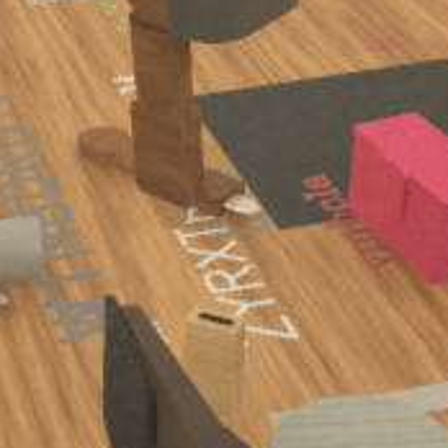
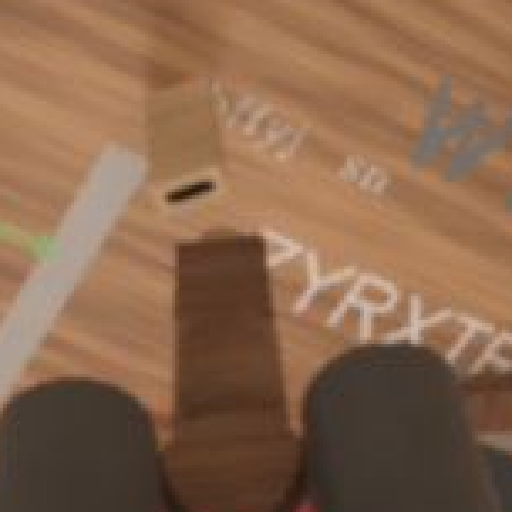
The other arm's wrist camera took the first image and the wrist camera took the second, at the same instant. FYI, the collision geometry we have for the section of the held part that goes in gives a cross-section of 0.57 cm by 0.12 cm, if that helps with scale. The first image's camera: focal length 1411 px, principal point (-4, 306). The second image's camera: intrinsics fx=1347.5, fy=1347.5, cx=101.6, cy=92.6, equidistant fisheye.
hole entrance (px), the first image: (215, 319)
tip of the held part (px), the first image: (173, 227)
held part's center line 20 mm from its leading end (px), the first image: (166, 123)
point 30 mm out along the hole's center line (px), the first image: (222, 162)
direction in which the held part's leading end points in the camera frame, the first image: [0.14, 0.72, 0.68]
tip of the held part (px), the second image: (219, 229)
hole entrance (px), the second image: (190, 191)
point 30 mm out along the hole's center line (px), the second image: (205, 343)
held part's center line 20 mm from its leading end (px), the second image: (225, 320)
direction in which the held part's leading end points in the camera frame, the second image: [0.05, -0.34, 0.94]
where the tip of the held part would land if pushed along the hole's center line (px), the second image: (207, 131)
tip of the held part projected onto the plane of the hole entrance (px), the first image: (171, 335)
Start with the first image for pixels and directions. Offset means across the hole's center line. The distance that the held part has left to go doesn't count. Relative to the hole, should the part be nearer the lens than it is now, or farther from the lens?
Farther
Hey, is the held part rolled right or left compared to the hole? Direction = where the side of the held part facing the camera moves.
left
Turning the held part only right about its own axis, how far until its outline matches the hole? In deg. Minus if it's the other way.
+14
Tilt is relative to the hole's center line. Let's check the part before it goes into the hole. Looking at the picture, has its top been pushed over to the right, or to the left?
Left
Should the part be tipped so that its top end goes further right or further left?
right
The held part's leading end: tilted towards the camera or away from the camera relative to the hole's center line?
away
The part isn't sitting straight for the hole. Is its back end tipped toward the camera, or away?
Toward
